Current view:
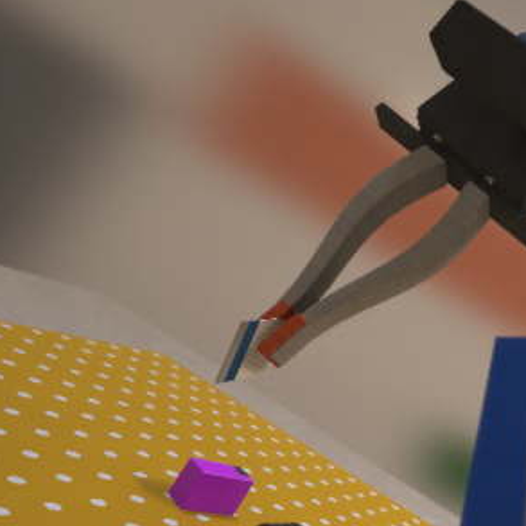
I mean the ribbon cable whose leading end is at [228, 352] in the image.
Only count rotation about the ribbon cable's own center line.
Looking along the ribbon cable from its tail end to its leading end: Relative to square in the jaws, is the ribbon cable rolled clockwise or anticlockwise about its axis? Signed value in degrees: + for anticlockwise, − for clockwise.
-11

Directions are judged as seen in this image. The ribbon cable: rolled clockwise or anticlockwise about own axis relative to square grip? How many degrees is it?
11° anticlockwise

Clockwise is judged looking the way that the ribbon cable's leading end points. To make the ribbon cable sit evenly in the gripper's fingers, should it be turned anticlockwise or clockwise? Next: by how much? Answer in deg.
11° anticlockwise
